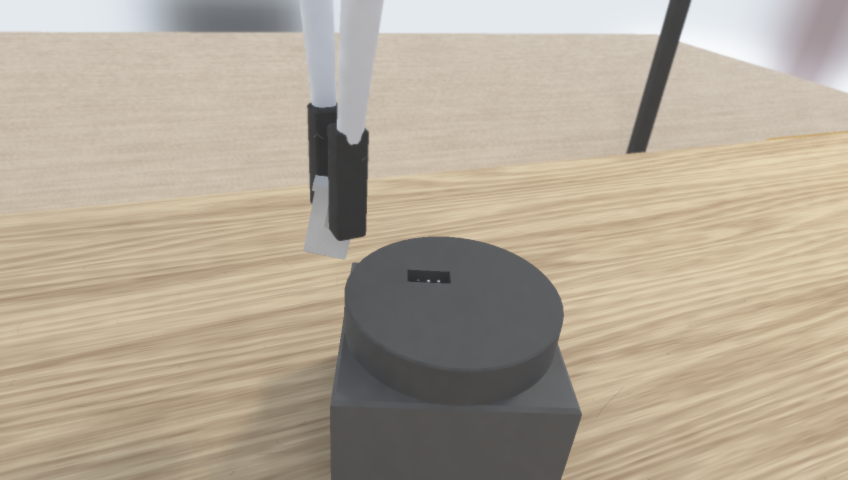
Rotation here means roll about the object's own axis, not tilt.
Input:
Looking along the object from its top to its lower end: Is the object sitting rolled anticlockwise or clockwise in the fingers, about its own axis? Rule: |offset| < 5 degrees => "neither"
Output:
Clockwise

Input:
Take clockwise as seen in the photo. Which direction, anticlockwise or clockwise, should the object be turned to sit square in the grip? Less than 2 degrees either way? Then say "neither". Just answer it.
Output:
Anticlockwise
